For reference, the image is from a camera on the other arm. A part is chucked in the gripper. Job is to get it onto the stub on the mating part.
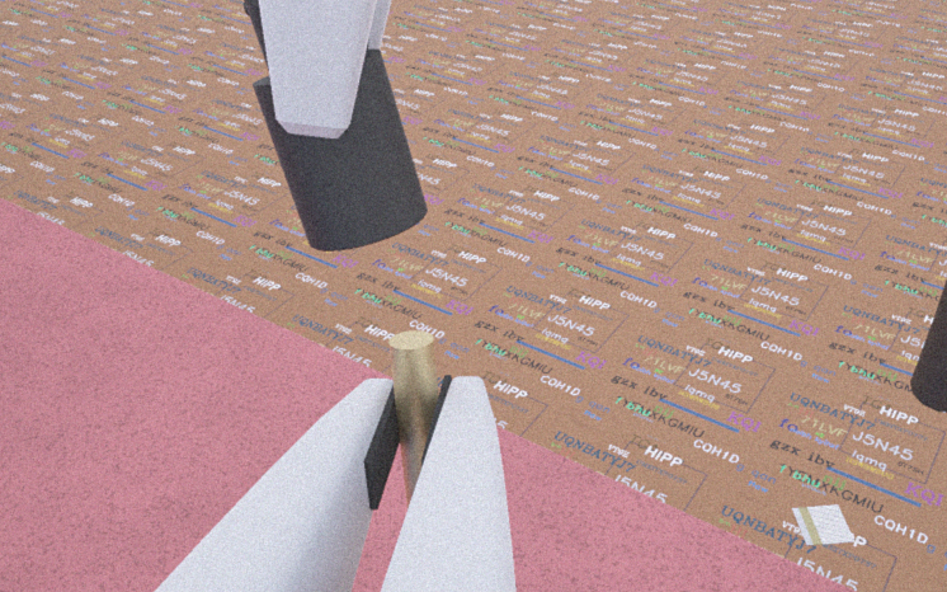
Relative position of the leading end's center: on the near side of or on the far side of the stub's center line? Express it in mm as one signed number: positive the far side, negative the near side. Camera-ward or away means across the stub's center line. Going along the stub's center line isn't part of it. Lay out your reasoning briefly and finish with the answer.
Leading end at [369, 227], stub at [411, 339]
Gap along the axis ≈ 17.8 mm
Pushed straight on, it lands at [381, 333]
Its miss has a component of 9.7 px to the far side
Scale that way ≈ 2.54 px/mm
Offset = 9.7 / 2.54 = 3.8 mm
=> 3.8
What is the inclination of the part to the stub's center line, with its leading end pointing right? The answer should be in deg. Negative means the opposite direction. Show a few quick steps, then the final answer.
Leading end at [369, 227]
10 mm back along its center line: [349, 165]
If it were straight, that would be at [362, 163]
The difference has a component of 13.1 px left
At about 6.83 px/mm, that's 13.1 / 6.83 = 1.9 mm
Its tail end leans asin(1.9 / 10) = 11° that way, so its leading end points right
=> 11
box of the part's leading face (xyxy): [310, 204, 428, 252]
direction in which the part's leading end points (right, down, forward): [0.23, 0.90, 0.38]
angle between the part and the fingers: 21°
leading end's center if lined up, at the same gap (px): [400, 232]
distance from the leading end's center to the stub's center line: 5.9 mm
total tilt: 11°
